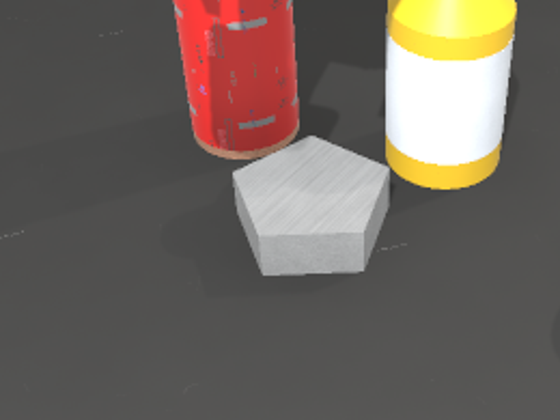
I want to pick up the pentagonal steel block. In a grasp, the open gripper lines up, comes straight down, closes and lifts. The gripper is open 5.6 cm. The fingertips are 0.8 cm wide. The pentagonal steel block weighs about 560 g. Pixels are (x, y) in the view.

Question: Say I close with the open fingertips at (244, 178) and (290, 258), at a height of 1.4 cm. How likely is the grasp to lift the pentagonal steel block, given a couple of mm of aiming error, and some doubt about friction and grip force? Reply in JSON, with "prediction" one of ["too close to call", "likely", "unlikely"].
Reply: {"prediction": "too close to call"}
